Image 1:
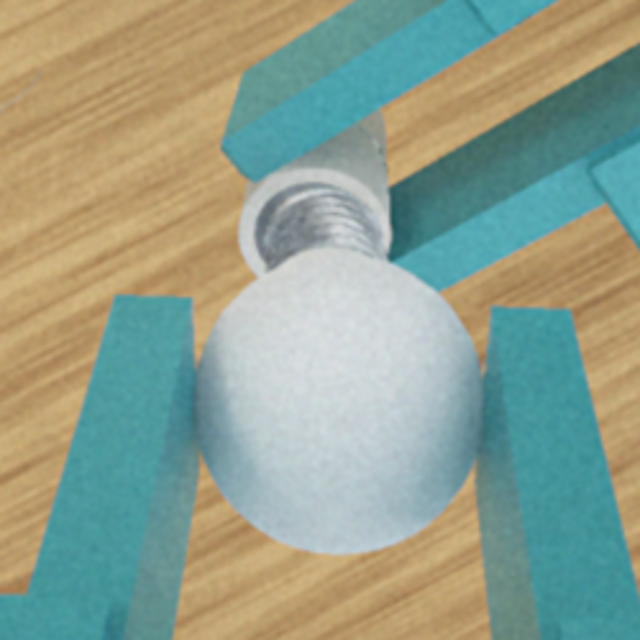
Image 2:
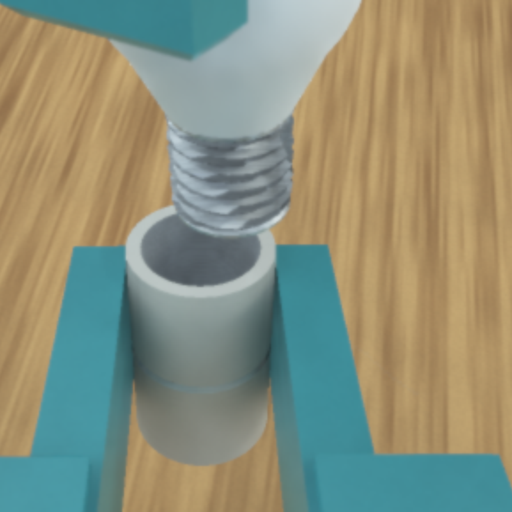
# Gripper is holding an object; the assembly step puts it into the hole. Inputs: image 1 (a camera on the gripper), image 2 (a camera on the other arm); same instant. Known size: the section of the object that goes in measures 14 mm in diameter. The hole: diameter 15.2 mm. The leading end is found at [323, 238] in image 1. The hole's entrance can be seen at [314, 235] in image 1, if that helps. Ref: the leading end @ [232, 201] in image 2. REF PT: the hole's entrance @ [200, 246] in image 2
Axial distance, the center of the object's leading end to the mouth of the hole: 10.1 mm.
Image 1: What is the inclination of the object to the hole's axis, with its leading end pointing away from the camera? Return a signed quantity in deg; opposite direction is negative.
0
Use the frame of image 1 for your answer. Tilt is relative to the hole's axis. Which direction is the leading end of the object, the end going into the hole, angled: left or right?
left
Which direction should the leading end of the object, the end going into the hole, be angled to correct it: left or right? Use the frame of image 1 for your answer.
right
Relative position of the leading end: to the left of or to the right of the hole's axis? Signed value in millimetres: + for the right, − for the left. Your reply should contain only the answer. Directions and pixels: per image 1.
1.1
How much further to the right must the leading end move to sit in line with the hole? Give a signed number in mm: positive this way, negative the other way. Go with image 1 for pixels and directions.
-1.1
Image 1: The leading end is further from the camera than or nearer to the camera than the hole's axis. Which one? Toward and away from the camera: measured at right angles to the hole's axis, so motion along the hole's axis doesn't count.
nearer
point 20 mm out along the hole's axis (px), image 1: [308, 326]
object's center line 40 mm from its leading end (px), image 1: [345, 467]
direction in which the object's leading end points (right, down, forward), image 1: [-0.03, -0.42, 0.90]
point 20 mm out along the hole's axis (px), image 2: [199, 108]
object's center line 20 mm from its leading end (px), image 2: [227, 50]
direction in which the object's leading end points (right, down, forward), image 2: [0.05, 0.81, 0.59]
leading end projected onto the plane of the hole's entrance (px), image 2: [231, 268]
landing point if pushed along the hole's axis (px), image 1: [325, 196]
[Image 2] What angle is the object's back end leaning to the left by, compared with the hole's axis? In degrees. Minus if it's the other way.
2
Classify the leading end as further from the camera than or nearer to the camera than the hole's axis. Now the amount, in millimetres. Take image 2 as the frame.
nearer, 4.3 mm
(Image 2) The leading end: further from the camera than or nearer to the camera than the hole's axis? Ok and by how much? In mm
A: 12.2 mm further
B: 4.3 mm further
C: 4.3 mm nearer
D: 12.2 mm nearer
C
